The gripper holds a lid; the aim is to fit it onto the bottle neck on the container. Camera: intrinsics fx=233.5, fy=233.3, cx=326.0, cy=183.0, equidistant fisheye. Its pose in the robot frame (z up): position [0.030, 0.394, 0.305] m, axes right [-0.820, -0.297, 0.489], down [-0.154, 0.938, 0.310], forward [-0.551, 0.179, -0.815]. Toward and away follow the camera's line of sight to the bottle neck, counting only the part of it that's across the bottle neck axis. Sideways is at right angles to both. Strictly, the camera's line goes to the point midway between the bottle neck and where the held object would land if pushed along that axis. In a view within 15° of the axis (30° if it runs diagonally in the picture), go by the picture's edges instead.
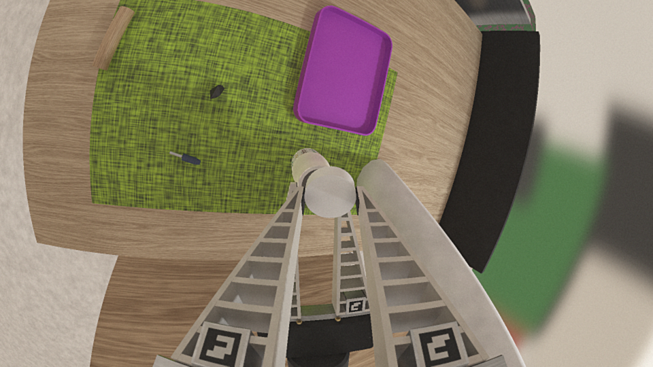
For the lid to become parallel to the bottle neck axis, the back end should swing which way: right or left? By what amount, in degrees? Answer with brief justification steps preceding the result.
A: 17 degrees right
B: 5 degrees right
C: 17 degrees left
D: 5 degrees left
Leading end at (330, 187)
10 mm back along its center line: (330, 196)
If it were straight, that would be at (333, 191)
The difference has a component of 4.6 px left
At about 1.6 px/mm, that's 4.6 / 1.6 = 2.9 mm
Its back end leans asin(2.9 / 10) = 17° that way, so its leading end points right
Answer: A
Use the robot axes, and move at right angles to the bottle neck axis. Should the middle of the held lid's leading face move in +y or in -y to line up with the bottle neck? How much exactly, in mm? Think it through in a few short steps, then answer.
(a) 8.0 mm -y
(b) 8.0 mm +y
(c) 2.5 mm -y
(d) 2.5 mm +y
Move right ≈ -6.0 mm, along [-0.63, -0.74, 0.24]
Move away from the camera ≈ -2.9 mm, along [-0.69, 0.67, 0.27]
y: -6.0 × -0.74 + -2.9 × 0.67 = 2.5 mm
Answer: d
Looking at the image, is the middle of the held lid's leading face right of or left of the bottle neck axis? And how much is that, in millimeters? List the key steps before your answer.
Leading end at (330, 187), bottle neck at (318, 186)
Gap along the axis ≈ 7.6 mm
Pushed straight on, it lands at (328, 185)
Its miss has a component of 8.6 px right
Scale that way ≈ 1.44 px/mm
Offset = 8.6 / 1.44 = 6.0 mm
Answer: Right, 6.0 mm
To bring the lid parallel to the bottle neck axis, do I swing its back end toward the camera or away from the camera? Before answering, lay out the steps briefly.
Leading end at (330, 187)
10 mm back along its center line: (330, 196)
If it were straight, that would be at (333, 191)
The difference has a component of 2.6 px away from the camera
At about 1.51 px/mm, that's 2.6 / 1.51 = 1.7 mm
Its back end leans asin(1.7 / 10) = 10° that way, so its leading end points toward the camera
Answer: Toward
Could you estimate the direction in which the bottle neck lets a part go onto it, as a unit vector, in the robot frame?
[-0.36, 0.00, -0.93]
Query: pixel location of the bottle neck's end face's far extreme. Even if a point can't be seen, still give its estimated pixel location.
(328, 202)
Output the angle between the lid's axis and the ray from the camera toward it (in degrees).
32 degrees
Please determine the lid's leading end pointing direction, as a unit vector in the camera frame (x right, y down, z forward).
[0.01, -0.51, 0.86]
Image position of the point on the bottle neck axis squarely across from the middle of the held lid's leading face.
(320, 189)
